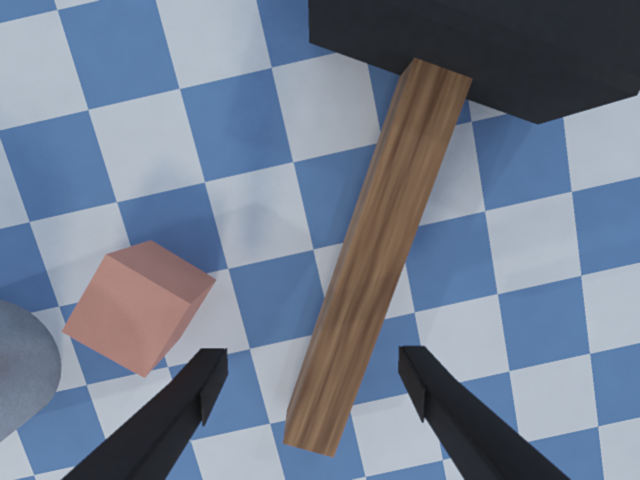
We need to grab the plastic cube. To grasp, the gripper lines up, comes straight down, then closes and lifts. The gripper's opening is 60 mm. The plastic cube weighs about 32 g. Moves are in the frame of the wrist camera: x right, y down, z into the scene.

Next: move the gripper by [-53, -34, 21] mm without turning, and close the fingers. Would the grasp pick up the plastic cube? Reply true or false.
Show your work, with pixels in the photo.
Open fingertips: [114, 260] and [259, 259]
Their height above the table: 9 mm
Way in: clear.
The fingers overlap it by 24 mm from their tips.
They meet a corner or a slope.
That's too steep for friction to hold.
Answer: false
